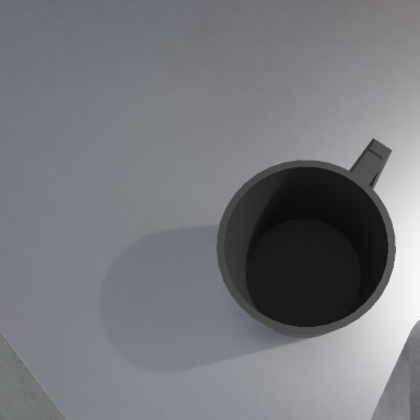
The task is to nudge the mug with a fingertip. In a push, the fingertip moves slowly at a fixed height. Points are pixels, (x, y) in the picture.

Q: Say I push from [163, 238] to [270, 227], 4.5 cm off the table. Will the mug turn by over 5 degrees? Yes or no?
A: Yes

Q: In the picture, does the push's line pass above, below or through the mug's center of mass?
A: Above it

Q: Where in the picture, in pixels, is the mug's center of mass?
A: [310, 256]
